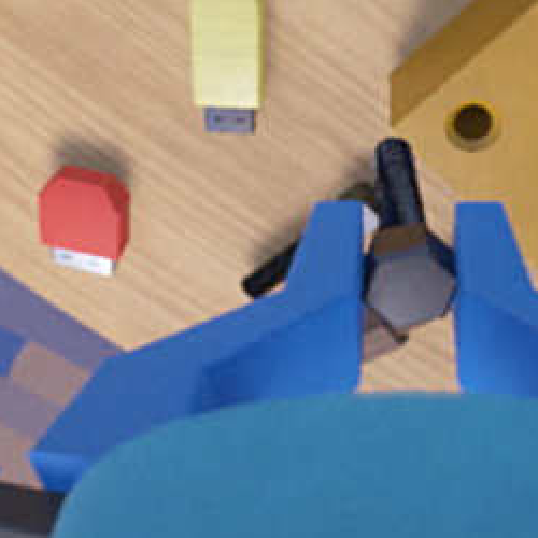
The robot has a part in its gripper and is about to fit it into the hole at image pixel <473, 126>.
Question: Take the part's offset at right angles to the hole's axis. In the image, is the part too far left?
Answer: Yes
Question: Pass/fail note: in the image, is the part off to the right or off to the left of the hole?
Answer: Off to the left
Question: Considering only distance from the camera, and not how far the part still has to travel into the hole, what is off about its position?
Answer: It is too close to the camera
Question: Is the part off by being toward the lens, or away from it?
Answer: Toward the lens, 3.5 mm.
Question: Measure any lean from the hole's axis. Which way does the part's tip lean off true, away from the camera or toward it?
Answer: Away
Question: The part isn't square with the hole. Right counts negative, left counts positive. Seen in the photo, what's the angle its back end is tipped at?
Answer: -3°
